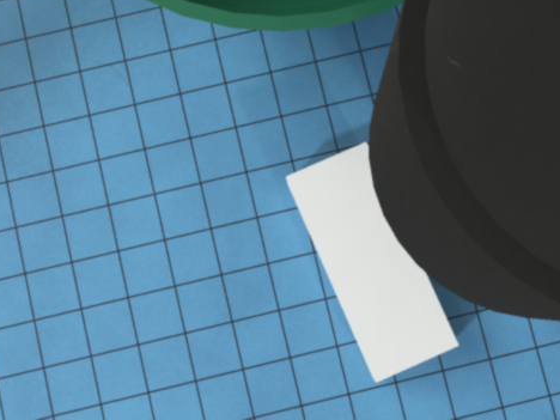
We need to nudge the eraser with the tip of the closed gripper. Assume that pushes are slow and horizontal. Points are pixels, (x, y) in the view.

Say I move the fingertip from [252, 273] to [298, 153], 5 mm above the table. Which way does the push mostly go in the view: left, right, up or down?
up

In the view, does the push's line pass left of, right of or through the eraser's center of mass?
Left of it

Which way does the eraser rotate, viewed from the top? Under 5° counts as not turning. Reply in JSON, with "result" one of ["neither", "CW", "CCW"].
{"result": "CW"}
